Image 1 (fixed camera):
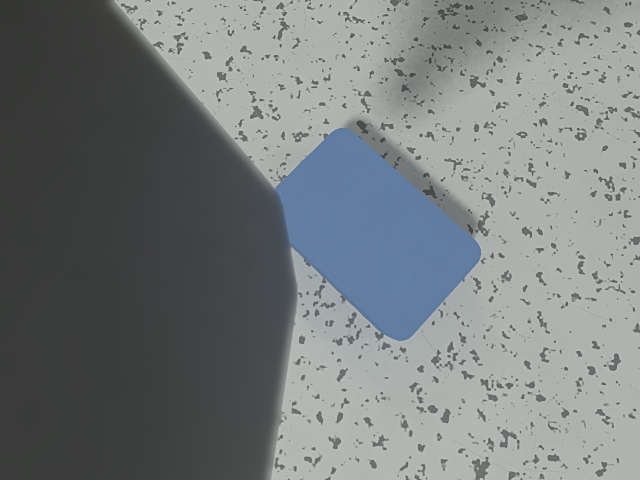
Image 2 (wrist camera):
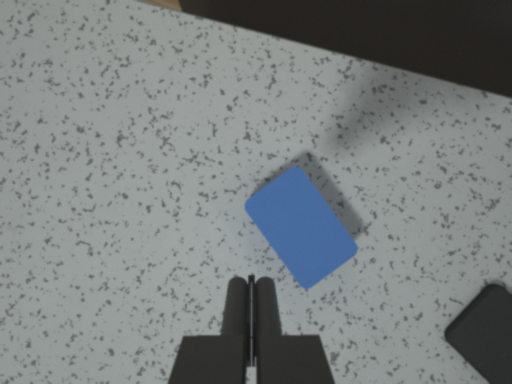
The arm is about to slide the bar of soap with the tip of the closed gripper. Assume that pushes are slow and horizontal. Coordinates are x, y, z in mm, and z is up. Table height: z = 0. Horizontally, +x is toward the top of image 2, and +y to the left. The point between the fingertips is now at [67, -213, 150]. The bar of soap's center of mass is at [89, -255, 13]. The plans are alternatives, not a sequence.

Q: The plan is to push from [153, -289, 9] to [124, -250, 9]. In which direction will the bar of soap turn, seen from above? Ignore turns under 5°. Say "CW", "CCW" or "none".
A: CCW

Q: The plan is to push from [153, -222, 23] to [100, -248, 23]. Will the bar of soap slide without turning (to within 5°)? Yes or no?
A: Yes

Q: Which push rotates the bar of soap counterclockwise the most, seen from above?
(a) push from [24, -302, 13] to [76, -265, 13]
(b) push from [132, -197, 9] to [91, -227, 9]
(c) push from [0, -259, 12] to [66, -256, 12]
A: (b)

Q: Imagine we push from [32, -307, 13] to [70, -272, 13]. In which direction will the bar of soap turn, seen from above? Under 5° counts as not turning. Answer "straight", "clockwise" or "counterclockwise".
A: straight

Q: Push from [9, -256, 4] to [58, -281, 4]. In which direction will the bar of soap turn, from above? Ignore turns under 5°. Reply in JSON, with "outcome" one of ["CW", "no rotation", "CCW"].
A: {"outcome": "CCW"}

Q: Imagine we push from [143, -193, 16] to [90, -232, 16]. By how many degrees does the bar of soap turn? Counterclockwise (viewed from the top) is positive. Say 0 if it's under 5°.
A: 20
